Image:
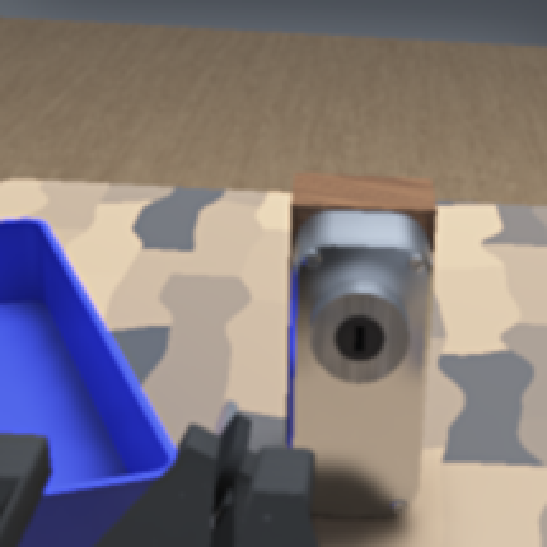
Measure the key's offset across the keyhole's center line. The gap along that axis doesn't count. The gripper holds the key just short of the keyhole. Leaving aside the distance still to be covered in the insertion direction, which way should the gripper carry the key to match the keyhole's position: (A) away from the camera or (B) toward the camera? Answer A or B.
B

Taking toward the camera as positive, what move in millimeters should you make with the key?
13.7 mm

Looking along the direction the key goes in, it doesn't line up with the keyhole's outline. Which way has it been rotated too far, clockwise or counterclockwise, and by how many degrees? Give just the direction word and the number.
clockwise 27

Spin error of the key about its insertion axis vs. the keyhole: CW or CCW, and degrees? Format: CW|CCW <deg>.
CW 27

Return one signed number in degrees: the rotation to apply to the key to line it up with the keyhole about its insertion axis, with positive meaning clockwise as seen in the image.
-27

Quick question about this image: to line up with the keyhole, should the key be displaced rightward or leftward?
It should be displaced rightward.
